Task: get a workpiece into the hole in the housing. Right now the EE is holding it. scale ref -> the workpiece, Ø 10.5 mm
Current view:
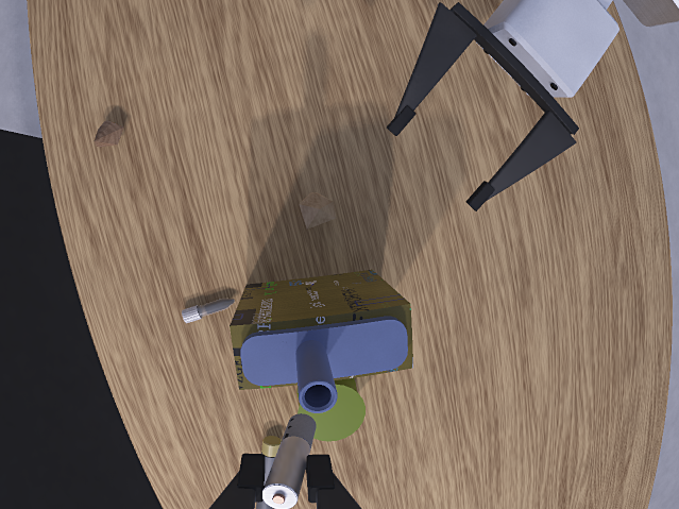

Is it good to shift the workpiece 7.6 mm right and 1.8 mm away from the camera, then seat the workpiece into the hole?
Not yet. Tilt the workpiece's tail end 10° right, pivoting on its tip. Then make that move, and guide it straight in.
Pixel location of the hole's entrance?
[318, 397]
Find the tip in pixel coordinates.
[302, 424]
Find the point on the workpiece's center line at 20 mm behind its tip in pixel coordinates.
[293, 453]
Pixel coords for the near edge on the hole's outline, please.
[316, 385]
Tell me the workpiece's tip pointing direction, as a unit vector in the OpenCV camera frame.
[0.20, 0.02, 0.98]
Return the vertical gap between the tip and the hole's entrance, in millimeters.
24.5
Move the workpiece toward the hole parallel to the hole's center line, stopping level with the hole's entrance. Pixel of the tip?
[300, 396]
